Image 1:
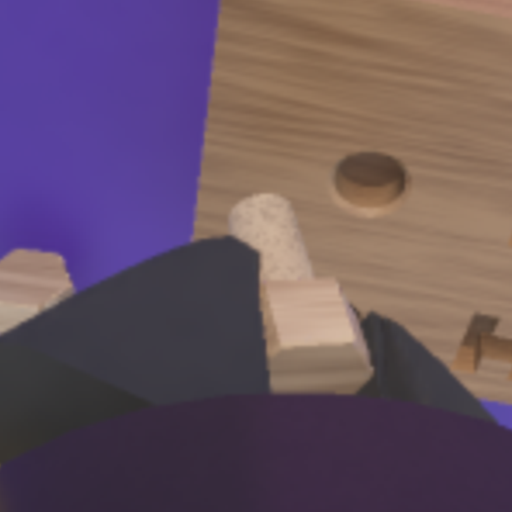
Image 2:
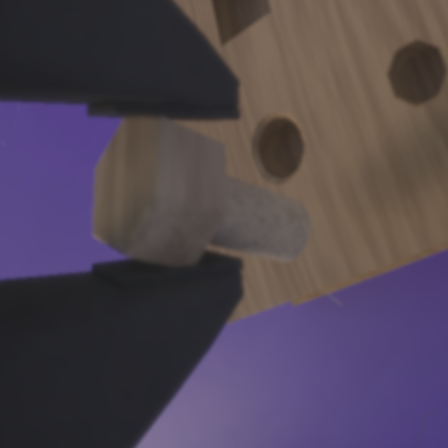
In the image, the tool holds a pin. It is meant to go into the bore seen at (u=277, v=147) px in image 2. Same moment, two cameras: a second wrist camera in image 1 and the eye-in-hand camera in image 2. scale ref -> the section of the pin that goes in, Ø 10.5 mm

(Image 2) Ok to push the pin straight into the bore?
No. Tilt the pin's tail end 18.0° toward the bottom of the picture and 4.2° nearer to the camera, pivoting on its tip. Shift the pin 14.9 mm toward the top of the picture and 8.1 mm further from the camera. Then guide it straight in.
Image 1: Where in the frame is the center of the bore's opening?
(369, 184)
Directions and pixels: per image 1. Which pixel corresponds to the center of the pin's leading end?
(259, 213)
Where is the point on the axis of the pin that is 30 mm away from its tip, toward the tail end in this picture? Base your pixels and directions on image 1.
(301, 362)
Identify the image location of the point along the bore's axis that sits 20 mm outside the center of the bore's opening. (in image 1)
(363, 269)
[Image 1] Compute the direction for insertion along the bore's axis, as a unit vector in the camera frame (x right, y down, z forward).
[0.11, -0.71, 0.70]
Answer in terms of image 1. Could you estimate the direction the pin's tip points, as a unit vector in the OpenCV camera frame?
[-0.20, -0.74, 0.64]
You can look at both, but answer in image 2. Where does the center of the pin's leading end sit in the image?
(292, 231)
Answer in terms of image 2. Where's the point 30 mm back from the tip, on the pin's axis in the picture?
(145, 186)
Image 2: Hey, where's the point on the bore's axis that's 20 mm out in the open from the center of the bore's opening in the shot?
(199, 147)
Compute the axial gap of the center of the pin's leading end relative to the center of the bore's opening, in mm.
7.8 mm
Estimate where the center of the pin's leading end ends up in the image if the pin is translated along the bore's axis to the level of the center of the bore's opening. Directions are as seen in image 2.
(319, 226)
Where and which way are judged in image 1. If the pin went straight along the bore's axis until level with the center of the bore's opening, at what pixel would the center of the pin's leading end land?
(265, 182)
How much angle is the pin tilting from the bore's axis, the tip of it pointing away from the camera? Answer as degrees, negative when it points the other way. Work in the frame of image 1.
-2.6
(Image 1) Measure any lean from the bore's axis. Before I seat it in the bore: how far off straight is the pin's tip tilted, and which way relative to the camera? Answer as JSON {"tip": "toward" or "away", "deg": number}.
{"tip": "toward", "deg": 2.6}
